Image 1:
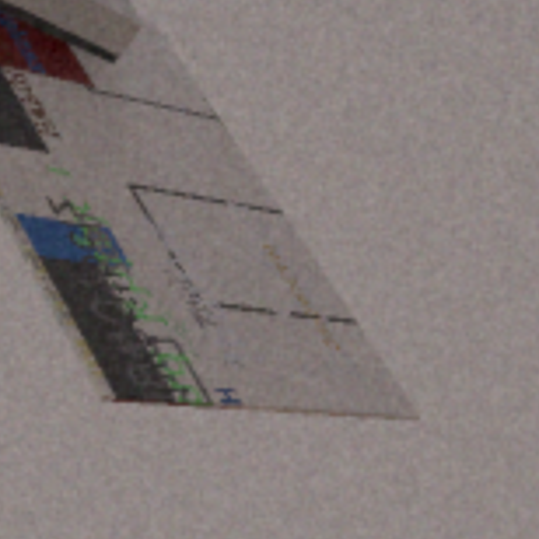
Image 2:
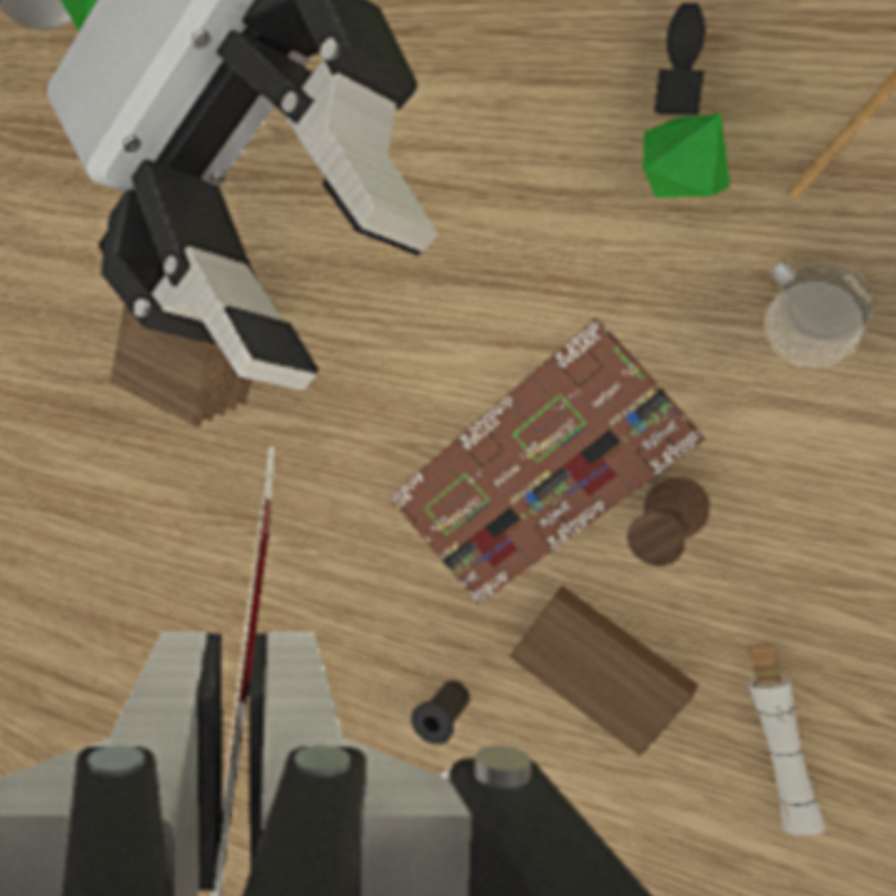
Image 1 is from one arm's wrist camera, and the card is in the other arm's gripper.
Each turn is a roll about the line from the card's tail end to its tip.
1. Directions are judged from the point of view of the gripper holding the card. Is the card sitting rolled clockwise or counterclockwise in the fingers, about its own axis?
Clockwise
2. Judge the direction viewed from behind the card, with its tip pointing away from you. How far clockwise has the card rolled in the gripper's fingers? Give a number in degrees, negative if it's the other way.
8
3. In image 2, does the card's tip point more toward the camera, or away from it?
Away
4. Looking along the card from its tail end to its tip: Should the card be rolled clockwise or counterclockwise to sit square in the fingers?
Counterclockwise
